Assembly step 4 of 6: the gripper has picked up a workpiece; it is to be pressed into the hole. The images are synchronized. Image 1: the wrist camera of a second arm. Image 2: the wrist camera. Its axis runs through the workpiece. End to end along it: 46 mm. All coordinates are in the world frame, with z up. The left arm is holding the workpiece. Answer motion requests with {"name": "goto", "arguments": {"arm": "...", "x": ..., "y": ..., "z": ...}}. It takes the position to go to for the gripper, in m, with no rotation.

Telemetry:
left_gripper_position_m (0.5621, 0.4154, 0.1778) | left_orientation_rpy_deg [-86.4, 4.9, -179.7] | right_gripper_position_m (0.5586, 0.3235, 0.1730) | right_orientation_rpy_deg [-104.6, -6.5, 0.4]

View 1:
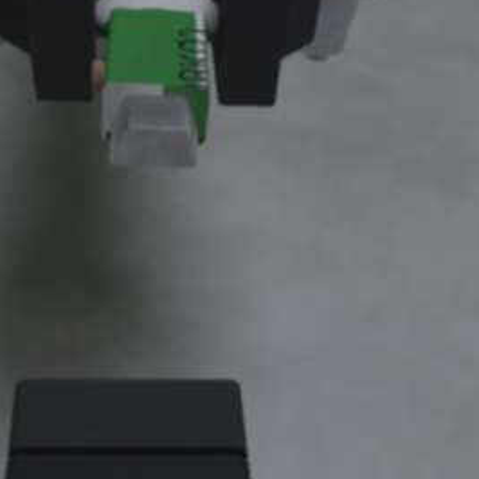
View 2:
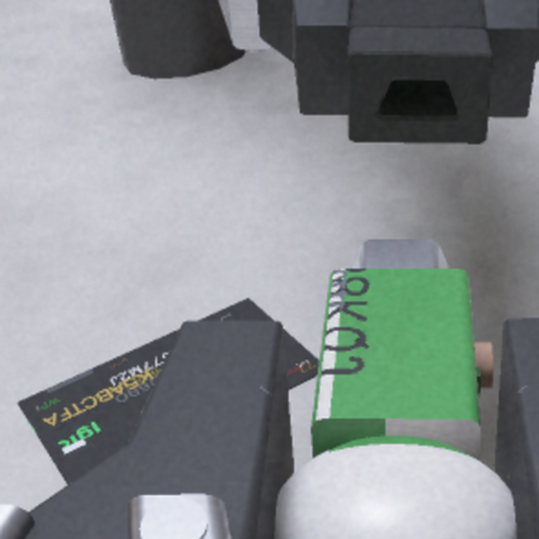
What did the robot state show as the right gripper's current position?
(0.5586, 0.3235, 0.1730)

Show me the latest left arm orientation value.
[-86.4, 4.9, -179.7]
